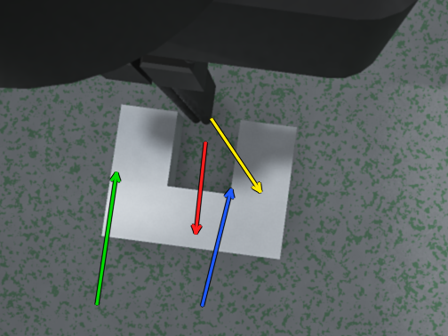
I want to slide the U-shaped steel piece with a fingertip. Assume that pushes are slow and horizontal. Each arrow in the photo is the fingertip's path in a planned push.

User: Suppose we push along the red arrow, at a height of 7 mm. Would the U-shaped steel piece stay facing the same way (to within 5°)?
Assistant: Yes.
